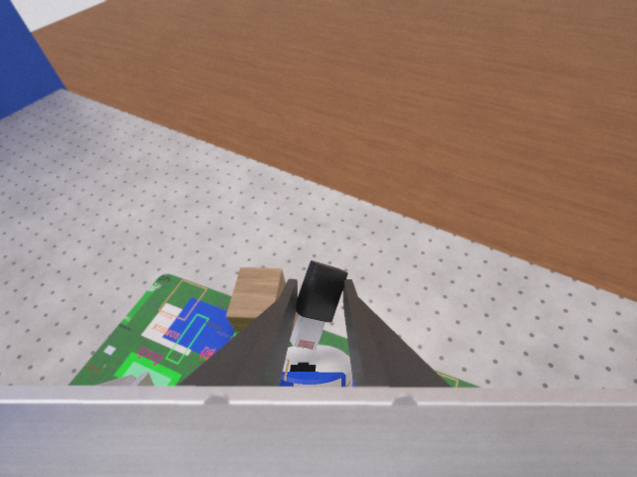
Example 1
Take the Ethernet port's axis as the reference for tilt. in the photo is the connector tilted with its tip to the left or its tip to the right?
left

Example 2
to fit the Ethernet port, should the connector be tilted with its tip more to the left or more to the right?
right

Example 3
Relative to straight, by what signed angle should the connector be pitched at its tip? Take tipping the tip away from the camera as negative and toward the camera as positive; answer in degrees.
-6°

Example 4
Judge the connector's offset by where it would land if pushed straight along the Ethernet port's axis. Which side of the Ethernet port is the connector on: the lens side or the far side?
the far side

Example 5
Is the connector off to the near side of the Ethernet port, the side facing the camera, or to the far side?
far
